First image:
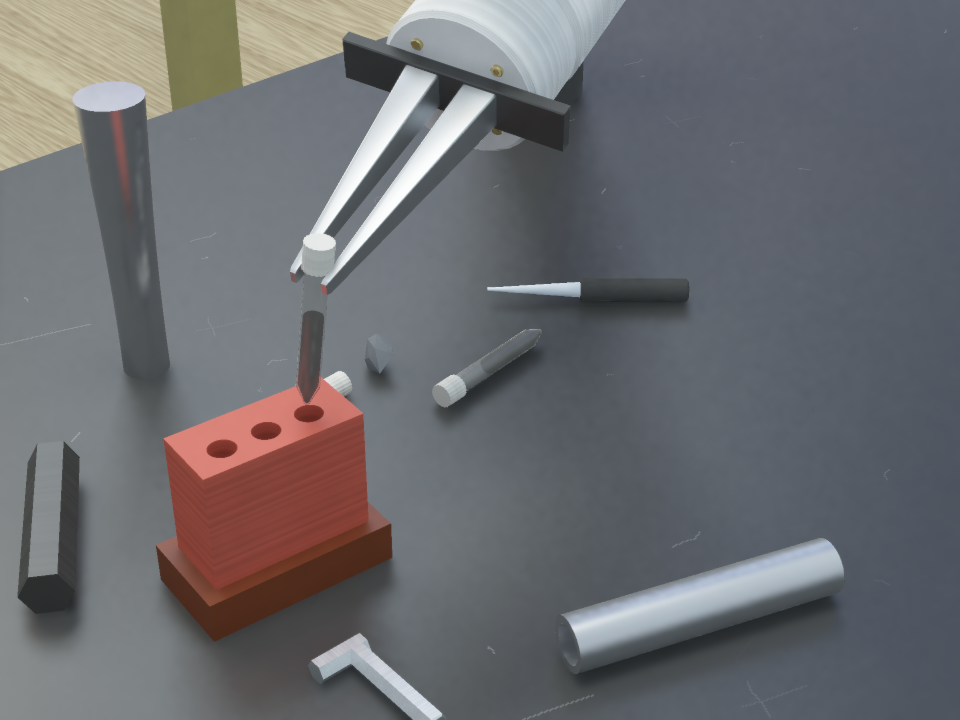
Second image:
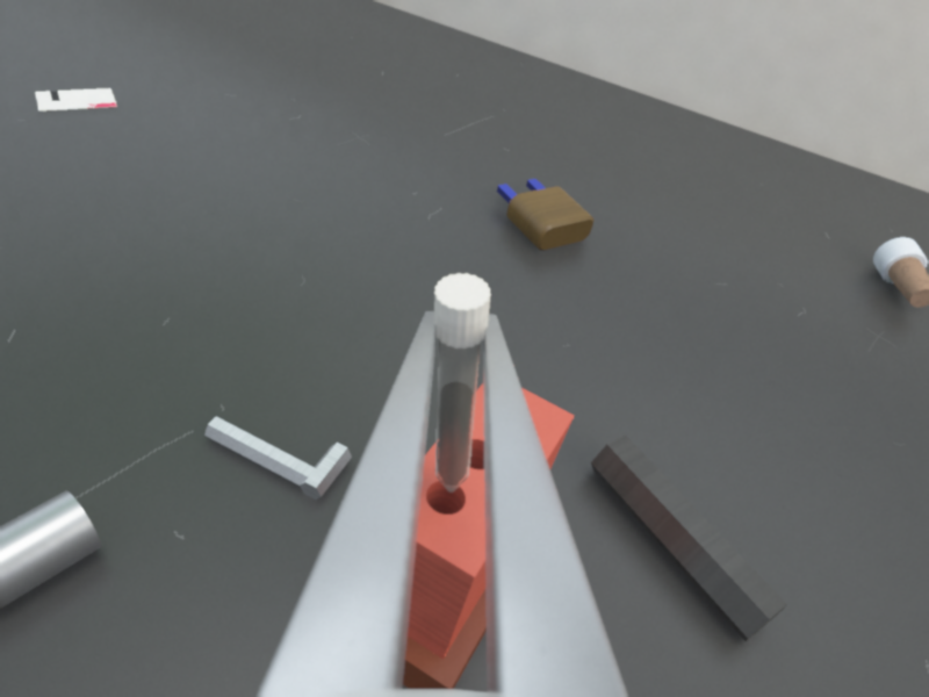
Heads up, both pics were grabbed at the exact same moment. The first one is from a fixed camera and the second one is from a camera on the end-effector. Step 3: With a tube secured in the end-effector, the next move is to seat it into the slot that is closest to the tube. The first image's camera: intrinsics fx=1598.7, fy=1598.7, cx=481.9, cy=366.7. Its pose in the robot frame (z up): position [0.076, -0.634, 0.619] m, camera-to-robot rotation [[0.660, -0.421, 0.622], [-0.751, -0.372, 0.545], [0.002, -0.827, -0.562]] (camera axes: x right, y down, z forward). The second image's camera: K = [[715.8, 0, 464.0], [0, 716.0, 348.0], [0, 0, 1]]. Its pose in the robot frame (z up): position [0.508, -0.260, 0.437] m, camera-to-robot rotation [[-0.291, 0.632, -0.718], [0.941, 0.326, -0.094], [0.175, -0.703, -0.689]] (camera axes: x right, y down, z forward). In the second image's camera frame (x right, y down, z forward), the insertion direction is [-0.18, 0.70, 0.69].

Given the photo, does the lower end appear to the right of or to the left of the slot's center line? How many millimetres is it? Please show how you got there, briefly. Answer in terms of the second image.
Lower end at (451, 488), slot at (445, 497)
Gap along the axis ≈ 4.5 mm
Pushed straight in, it lands at (448, 497)
Its miss has a component of 2.6 px to the right
Scale that way ≈ 3.65 px/mm
Offset = 2.6 / 3.65 = 0.7 mm
Answer: 0.7 mm right
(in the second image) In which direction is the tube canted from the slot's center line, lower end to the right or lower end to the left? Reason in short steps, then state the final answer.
Lower end at (451, 488)
50 mm back along its center line: (458, 360)
If it were straight, that would be at (487, 360)
The difference has a component of 27.8 px to the left
At about 4.52 px/mm, that's 27.8 / 4.52 = 6.2 mm
Its back end leans asin(6.2 / 50) = 7° that way, so its lower end points to the right
Answer: Right
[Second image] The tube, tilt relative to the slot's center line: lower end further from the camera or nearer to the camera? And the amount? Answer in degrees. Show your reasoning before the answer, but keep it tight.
Lower end at (451, 488)
50 mm back along its center line: (458, 360)
If it were straight, that would be at (487, 360)
The difference has a component of 7.1 px nearer to the camera
At about 3.16 px/mm, that's 7.1 / 3.16 = 2.2 mm
Its back end leans asin(2.2 / 50) = 3° that way, so its lower end points further from the camera
Answer: 3 degrees further
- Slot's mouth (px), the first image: (308, 413)
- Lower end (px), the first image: (306, 403)
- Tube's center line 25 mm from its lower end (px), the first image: (310, 348)
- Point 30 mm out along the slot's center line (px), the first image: (303, 345)
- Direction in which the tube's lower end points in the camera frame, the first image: [-0.13, 0.80, 0.59]
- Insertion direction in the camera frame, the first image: [0.00, 0.83, 0.56]
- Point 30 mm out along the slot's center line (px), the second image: (465, 428)
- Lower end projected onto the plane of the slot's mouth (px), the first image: (307, 412)
